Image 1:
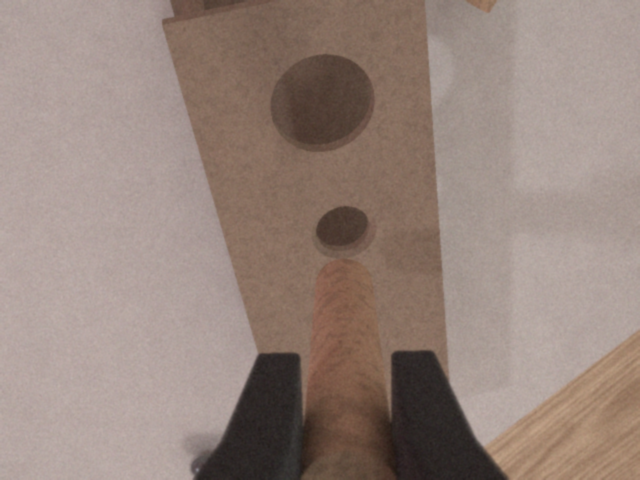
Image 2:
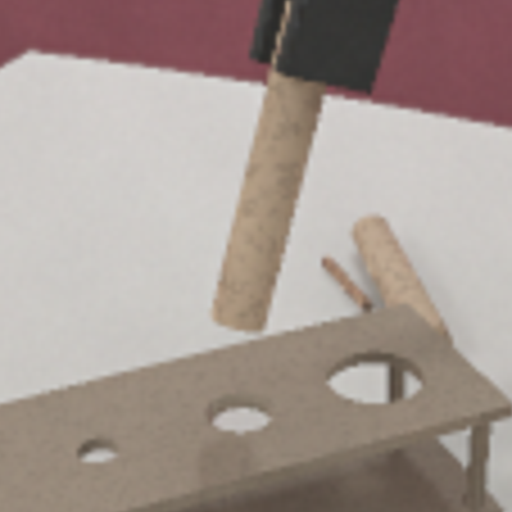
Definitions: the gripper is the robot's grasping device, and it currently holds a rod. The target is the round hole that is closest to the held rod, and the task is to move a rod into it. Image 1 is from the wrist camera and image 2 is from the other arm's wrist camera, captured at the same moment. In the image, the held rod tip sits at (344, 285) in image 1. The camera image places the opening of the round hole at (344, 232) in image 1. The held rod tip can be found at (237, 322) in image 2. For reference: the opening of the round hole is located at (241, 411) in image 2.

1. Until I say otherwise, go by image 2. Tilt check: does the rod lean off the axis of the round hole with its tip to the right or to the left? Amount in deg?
Left, 15.5 deg
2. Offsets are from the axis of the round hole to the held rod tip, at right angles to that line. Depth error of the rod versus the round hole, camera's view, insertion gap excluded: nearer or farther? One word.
farther
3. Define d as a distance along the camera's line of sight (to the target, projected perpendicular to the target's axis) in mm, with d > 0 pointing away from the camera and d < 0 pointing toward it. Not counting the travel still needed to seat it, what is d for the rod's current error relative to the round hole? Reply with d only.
4.2
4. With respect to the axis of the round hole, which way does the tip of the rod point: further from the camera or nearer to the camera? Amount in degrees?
Nearer, 14.4 deg
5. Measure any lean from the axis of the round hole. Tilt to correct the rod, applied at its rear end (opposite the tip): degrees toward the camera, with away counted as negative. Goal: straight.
14.4°
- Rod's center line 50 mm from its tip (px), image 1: (346, 395)
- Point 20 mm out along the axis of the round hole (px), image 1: (359, 281)
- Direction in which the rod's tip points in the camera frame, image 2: [-0.24, 0.88, 0.42]
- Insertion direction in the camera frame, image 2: [0.02, 0.76, 0.65]
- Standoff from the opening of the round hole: 2.20 cm
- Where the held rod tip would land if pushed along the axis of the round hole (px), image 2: (240, 402)
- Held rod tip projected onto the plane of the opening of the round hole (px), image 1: (328, 231)
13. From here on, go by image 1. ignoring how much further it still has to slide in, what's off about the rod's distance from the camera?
it's too close
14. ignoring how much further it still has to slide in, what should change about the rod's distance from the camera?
make it farther
